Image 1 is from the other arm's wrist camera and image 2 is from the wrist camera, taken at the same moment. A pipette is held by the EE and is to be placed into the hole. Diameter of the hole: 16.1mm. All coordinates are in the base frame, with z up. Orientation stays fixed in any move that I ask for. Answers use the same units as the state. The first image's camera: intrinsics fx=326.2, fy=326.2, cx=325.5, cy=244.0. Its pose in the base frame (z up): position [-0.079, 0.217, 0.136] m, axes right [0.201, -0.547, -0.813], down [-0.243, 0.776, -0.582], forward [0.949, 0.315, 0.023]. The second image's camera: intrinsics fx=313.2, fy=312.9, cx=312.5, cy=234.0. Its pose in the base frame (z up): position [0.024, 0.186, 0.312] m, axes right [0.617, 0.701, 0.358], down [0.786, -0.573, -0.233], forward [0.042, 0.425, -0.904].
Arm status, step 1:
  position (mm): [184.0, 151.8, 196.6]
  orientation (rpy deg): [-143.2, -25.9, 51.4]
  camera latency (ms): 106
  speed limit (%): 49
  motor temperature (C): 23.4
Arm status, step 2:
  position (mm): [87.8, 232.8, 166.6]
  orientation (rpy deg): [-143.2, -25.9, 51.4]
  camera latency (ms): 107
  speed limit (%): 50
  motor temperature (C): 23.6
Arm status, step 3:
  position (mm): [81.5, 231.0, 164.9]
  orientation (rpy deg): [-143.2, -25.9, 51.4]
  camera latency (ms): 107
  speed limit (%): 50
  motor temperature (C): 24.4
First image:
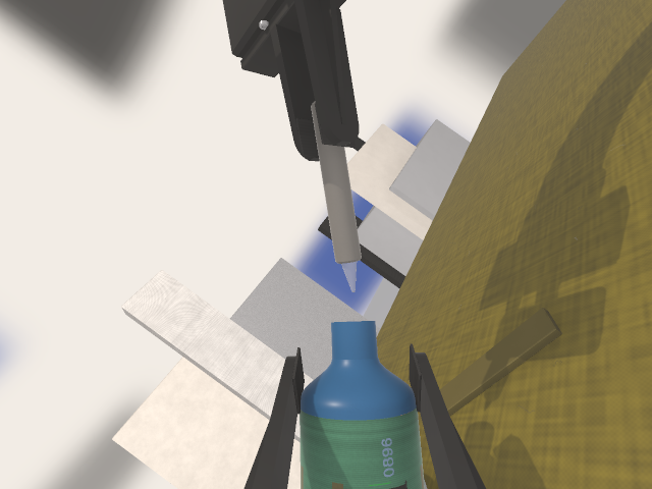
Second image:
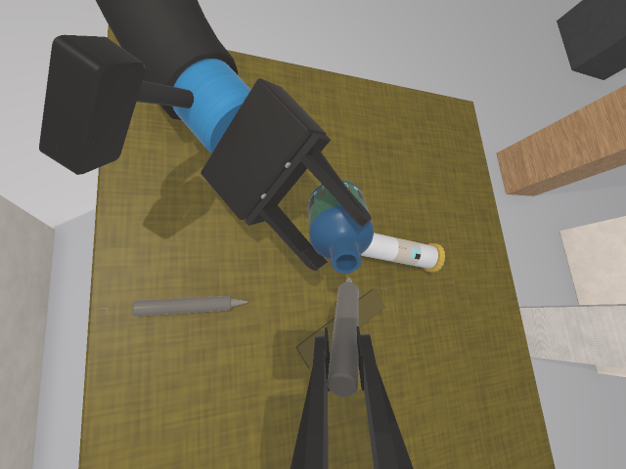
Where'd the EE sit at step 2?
[87.8, 232.8, 166.6]

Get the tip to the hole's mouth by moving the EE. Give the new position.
[73.7, 240.6, 157.3]
